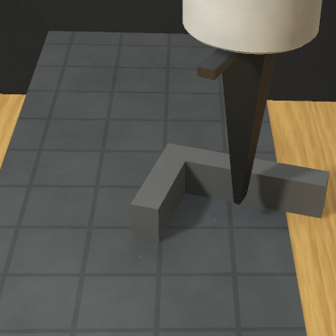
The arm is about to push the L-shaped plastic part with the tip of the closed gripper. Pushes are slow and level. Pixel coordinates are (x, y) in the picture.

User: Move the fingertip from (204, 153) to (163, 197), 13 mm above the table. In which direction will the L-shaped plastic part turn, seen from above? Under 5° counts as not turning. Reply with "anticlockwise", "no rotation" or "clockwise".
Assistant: anticlockwise
